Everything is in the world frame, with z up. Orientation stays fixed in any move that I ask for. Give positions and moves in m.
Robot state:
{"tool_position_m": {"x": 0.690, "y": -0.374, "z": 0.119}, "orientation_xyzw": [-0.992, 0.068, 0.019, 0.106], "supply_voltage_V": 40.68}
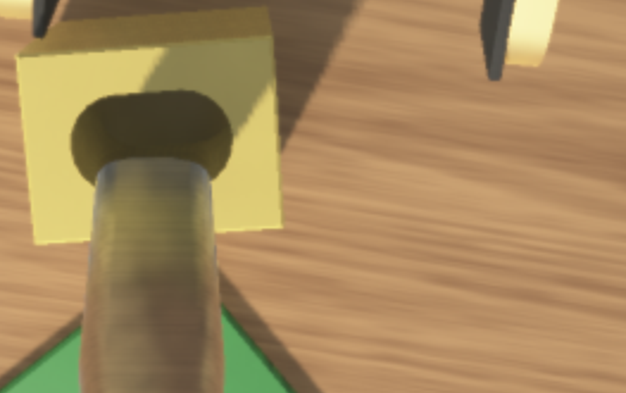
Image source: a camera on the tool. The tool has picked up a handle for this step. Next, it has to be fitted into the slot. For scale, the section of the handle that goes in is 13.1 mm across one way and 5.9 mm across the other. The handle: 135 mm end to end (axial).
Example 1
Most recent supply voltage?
40.68 V
